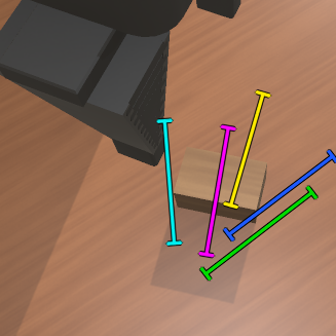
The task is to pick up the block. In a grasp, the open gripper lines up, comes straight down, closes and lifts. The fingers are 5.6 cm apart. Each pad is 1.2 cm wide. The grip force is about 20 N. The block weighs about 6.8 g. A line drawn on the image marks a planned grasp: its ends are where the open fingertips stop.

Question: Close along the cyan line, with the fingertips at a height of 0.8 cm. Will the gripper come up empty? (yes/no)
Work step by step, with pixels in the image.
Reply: Open fingertips: (164, 120) and (174, 243)
Way in: clear.
The fingers overlap it by 0.8 cm from their tips.
They only catch its edge, so the first finger pushes it aside.
Answer: yes
